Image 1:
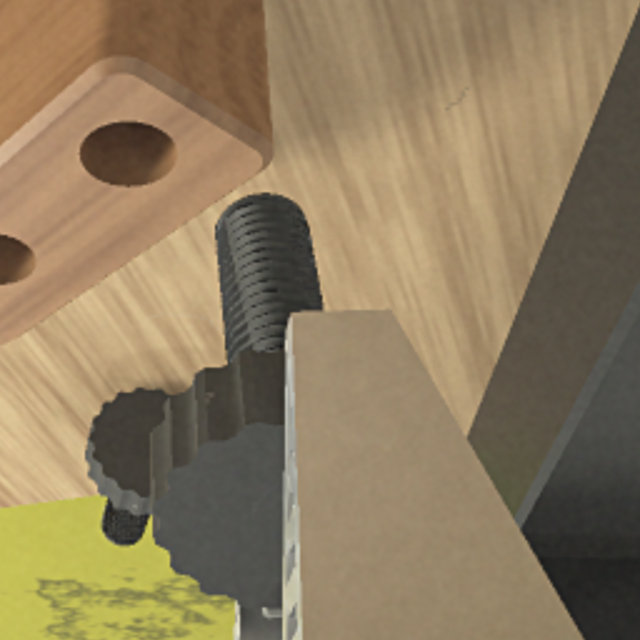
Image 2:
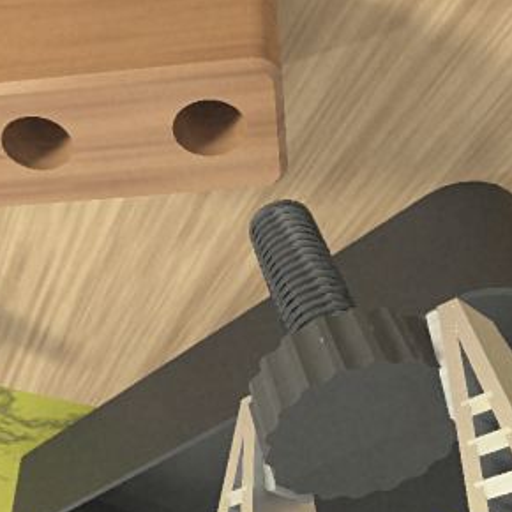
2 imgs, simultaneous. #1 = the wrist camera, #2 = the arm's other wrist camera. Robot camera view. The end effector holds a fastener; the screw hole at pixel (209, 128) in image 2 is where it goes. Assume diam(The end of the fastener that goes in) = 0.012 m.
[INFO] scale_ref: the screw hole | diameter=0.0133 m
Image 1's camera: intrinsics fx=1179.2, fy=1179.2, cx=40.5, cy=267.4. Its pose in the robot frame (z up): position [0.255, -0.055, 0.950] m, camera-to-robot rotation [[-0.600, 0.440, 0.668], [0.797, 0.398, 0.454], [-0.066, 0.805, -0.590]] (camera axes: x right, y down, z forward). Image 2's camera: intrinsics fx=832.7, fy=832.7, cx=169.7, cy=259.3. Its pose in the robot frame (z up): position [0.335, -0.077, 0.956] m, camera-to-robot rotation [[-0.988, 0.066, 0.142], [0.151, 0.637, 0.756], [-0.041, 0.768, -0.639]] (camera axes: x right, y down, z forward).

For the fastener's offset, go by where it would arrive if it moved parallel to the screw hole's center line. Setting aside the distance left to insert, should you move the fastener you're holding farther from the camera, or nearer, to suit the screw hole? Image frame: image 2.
Nearer
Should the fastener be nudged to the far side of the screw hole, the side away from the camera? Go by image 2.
No
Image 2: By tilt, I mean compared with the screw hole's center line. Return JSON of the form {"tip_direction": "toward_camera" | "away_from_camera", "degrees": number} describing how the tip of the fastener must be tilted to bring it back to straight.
{"tip_direction": "toward_camera", "degrees": 10}
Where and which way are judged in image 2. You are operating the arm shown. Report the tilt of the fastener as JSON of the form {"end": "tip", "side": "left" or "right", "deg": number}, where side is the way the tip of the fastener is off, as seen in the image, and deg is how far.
{"end": "tip", "side": "left", "deg": 12}
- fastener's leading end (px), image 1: (261, 228)
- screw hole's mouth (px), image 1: (128, 155)
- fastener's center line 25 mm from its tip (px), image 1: (279, 361)
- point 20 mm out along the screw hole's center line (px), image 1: (124, 274)
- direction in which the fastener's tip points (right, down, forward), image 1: [0.07, -0.62, 0.78]
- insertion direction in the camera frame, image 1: [0.07, -0.80, 0.59]
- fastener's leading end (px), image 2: (280, 225)
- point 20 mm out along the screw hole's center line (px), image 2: (208, 210)
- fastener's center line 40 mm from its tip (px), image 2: (350, 391)
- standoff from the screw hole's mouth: 12.5 mm
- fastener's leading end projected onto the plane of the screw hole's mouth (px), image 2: (277, 176)
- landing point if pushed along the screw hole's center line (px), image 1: (257, 155)
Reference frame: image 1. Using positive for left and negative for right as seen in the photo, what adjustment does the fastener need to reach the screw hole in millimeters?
+17.3 mm
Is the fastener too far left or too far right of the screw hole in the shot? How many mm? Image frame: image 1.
Right, 17.3 mm
